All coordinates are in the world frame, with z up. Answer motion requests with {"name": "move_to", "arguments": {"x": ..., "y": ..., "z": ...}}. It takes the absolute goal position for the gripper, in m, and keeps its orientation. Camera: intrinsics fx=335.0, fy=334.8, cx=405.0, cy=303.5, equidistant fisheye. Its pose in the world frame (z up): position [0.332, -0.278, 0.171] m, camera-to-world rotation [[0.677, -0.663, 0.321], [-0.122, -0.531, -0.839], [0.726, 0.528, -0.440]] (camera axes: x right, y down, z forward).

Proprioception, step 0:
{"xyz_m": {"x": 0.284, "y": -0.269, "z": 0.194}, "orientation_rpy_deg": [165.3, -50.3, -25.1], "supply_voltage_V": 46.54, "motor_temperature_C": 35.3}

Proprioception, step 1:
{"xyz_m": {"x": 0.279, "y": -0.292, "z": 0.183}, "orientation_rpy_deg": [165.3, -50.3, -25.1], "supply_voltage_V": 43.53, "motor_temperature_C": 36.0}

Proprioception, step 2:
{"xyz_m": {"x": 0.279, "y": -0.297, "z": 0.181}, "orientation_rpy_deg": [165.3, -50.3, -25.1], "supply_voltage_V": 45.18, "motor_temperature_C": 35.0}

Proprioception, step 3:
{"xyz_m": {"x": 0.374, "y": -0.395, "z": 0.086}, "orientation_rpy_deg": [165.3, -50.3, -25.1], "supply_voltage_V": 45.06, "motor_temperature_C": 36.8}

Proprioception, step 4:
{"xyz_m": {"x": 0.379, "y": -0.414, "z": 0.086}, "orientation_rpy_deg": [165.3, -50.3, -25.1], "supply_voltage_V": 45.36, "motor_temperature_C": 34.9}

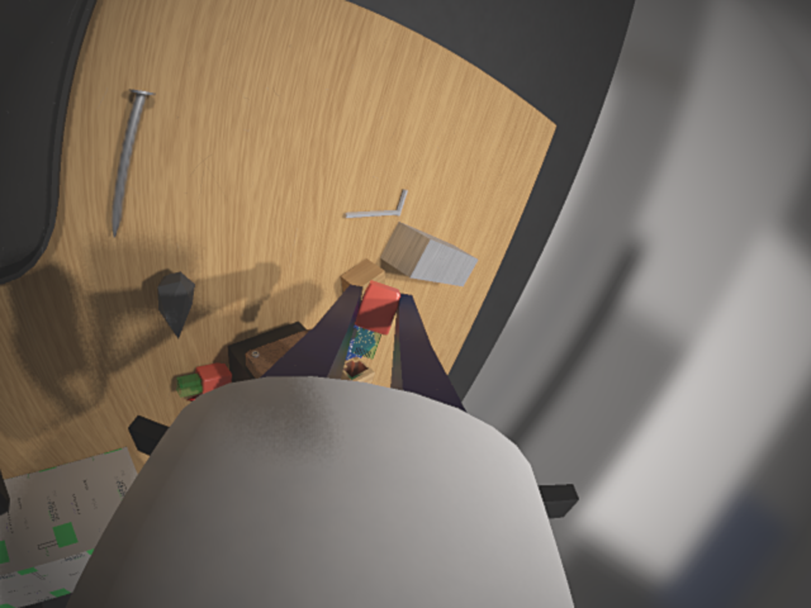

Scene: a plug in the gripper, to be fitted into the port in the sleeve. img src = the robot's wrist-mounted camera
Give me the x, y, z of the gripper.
{"x": 0.379, "y": -0.414, "z": 0.086}
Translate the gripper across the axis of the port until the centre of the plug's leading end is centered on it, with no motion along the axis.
{"name": "move_to", "arguments": {"x": 0.377, "y": -0.413, "z": 0.086}}
